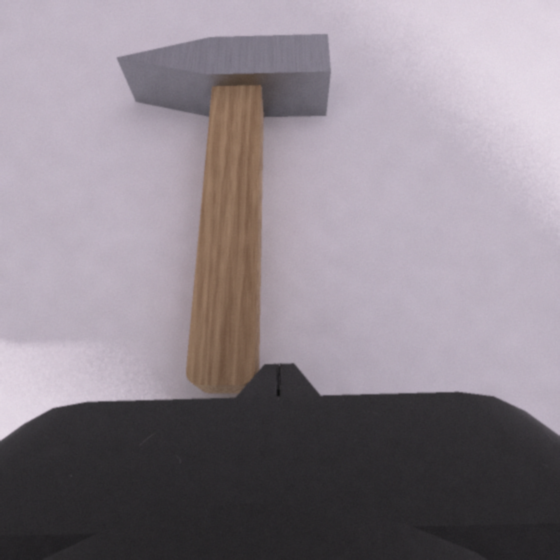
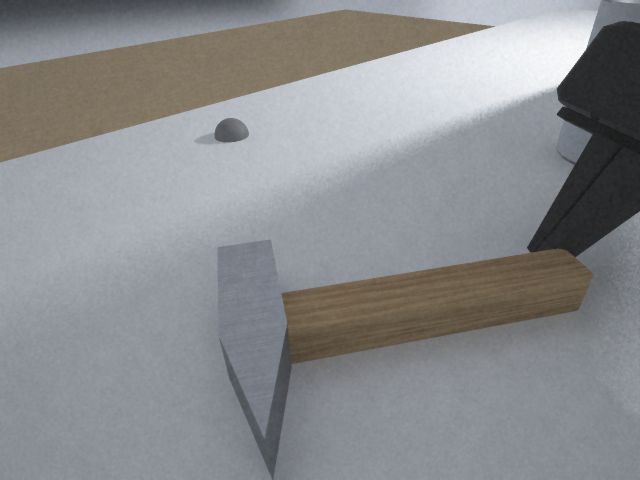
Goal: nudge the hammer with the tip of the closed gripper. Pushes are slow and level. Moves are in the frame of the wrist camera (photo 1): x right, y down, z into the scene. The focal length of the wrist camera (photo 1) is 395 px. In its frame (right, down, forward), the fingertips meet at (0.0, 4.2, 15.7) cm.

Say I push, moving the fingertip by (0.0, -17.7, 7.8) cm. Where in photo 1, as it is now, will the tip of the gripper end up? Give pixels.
(279, 53)

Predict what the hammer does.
It slides, and turns counterclockwise by about 30° (seen from above).
